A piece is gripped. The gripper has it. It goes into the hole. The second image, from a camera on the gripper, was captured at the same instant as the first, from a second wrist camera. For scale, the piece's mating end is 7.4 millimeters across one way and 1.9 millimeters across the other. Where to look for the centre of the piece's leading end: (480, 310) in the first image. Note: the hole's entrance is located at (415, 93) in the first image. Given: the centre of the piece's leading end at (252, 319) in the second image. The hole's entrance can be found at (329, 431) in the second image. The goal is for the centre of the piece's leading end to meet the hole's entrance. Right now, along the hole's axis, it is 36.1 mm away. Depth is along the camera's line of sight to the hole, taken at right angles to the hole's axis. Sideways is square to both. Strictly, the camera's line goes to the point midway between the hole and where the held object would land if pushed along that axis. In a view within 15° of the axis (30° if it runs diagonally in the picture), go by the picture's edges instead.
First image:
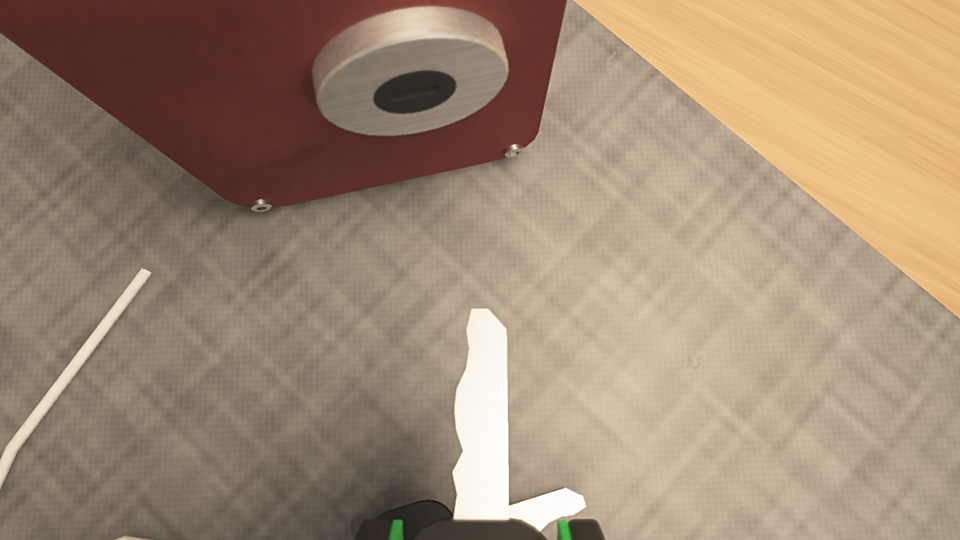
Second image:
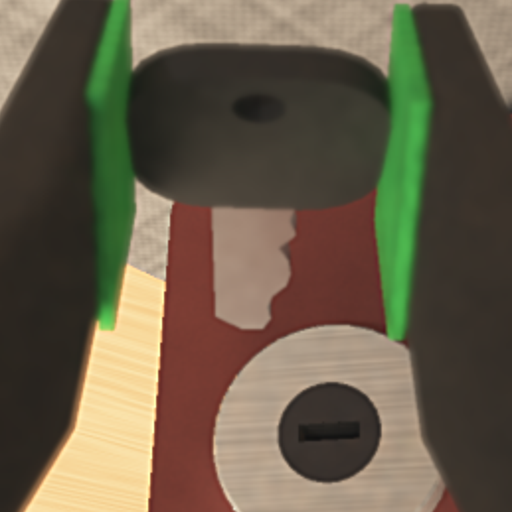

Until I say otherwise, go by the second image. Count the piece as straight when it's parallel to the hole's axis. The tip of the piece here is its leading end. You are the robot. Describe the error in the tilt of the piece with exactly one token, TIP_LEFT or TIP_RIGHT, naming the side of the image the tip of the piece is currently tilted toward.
TIP_LEFT
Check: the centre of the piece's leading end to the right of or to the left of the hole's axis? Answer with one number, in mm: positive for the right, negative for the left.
-3.0
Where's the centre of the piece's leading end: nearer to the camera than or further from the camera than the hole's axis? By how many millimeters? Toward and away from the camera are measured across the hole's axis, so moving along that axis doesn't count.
nearer, 1.3 mm
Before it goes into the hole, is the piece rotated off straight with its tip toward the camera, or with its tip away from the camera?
It's rotated with its tip away from the camera.
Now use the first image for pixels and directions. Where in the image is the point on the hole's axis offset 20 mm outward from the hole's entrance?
(441, 212)
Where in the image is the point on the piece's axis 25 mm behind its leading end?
(480, 495)
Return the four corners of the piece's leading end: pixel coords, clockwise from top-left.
(472, 308), (487, 308), (487, 311), (472, 311)
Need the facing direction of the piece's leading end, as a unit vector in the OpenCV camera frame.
[0.00, -0.96, 0.27]
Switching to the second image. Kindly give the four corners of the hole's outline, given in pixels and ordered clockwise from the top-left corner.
(299, 424), (359, 420), (359, 438), (299, 442)
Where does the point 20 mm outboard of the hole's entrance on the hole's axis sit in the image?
(301, 364)
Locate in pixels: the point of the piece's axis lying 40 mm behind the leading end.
(258, 118)
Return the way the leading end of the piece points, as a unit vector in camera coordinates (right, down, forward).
[-0.02, 0.54, 0.84]
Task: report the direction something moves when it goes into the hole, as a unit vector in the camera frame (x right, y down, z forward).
[0.20, 0.60, 0.78]
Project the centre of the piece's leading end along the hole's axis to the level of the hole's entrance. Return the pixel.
(311, 449)
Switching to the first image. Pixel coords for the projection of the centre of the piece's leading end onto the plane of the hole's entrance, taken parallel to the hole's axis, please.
(428, 83)
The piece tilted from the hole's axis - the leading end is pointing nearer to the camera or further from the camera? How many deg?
further, 5.0°
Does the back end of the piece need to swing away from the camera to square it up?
Yes
